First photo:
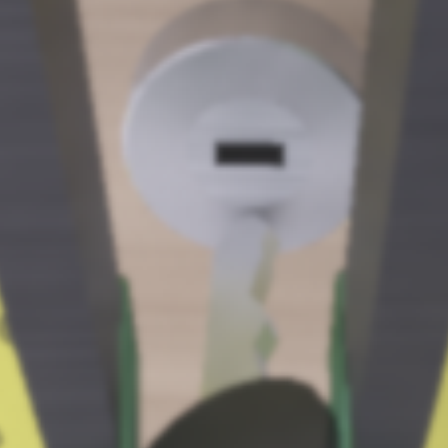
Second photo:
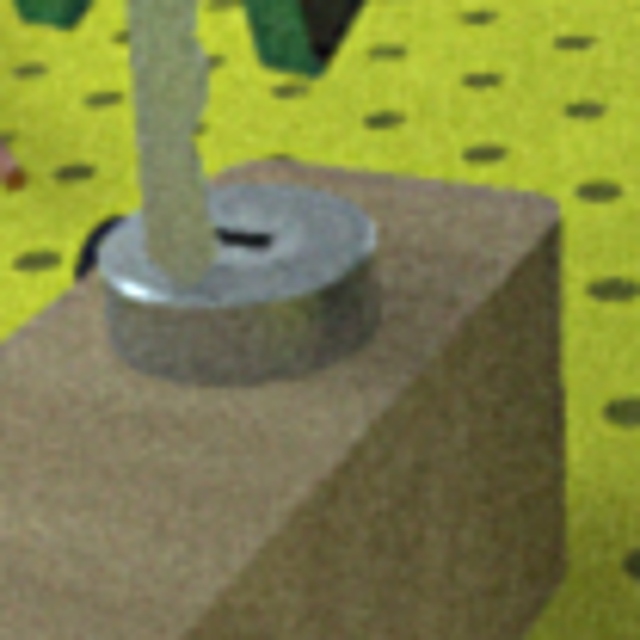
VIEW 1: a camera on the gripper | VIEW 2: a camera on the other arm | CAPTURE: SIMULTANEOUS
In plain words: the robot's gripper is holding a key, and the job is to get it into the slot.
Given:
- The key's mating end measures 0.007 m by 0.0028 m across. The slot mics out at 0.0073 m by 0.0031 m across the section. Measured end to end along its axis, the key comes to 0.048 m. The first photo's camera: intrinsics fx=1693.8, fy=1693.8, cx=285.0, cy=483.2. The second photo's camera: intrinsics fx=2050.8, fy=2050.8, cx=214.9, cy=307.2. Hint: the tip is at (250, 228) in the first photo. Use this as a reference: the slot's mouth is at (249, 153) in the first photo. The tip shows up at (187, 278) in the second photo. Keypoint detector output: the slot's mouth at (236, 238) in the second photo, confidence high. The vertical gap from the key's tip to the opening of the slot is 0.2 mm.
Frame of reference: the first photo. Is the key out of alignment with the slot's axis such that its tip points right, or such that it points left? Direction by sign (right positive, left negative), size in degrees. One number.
-1
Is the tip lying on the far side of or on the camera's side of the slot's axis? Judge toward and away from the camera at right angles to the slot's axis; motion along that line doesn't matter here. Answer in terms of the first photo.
far side
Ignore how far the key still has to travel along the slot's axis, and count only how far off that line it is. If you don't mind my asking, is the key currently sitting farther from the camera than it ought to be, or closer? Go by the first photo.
farther
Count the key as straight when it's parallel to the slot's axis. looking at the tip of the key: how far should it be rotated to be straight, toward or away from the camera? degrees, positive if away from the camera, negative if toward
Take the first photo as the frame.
-2°
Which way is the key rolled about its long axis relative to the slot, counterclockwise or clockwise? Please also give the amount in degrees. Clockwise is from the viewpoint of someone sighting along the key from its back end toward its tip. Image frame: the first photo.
27° counterclockwise
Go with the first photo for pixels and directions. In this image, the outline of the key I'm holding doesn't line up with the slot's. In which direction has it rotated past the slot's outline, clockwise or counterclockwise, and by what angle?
Counterclockwise, 27°.
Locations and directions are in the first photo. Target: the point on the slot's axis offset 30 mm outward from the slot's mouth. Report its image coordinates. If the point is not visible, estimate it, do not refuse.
(228, 341)
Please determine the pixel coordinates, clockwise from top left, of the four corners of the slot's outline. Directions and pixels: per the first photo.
(213, 139), (285, 141), (285, 167), (214, 165)
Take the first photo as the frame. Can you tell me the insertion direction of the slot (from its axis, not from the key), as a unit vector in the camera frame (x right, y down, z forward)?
[0.05, -0.70, 0.71]
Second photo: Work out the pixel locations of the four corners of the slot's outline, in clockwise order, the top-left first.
(194, 240), (210, 227), (278, 237), (263, 250)
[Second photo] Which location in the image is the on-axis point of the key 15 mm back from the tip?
(177, 121)
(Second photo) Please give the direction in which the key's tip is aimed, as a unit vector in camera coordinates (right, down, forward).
[0.06, 0.90, 0.44]
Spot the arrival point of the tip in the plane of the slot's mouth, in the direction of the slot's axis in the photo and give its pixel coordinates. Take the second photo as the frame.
(188, 280)
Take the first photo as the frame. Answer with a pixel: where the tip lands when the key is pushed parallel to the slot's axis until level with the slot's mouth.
(250, 227)
